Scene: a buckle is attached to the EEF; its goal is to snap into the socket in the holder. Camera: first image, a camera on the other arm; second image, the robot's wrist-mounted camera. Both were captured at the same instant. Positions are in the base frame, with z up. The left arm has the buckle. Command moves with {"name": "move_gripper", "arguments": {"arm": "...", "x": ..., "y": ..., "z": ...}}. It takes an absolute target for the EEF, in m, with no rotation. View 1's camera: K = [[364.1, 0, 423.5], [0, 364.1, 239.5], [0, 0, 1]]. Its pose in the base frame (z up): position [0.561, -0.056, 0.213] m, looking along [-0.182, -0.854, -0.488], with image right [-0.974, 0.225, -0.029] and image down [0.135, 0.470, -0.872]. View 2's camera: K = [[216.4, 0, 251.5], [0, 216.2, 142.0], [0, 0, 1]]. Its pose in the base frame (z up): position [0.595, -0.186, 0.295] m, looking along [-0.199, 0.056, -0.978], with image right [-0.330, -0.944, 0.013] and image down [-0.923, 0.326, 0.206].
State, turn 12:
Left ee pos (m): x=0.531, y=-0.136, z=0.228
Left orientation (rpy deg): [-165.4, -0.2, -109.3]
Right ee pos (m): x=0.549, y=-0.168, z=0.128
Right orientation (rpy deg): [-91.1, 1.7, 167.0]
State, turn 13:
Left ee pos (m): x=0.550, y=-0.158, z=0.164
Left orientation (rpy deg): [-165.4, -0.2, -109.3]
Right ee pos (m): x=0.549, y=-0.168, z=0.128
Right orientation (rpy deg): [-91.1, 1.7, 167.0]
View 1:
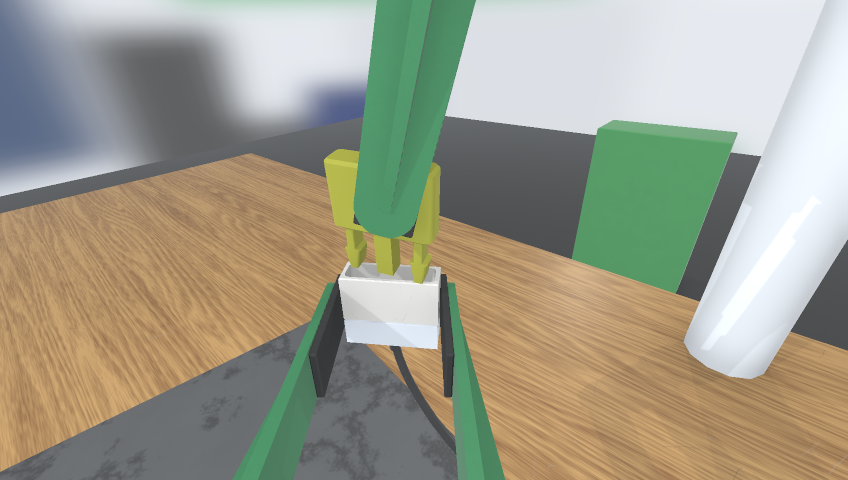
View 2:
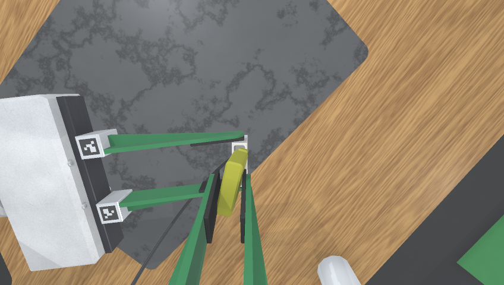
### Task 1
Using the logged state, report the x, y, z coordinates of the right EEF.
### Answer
x=0.549, y=-0.168, z=0.128
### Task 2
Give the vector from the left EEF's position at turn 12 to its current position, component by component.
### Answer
x=0.019, y=-0.022, z=-0.064
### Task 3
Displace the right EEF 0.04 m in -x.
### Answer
{"name": "move_gripper", "arguments": {"arm": "right", "x": 0.509, "y": -0.168, "z": 0.128}}
